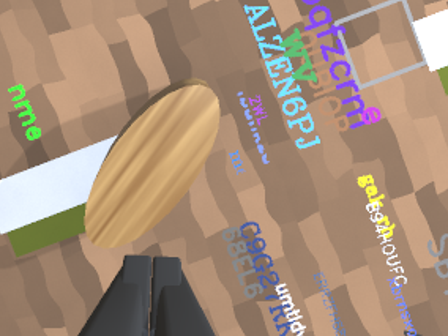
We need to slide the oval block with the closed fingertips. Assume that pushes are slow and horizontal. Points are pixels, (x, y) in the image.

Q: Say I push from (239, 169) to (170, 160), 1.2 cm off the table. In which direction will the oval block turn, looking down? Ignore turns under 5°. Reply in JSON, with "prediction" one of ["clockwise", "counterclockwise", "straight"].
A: {"prediction": "straight"}
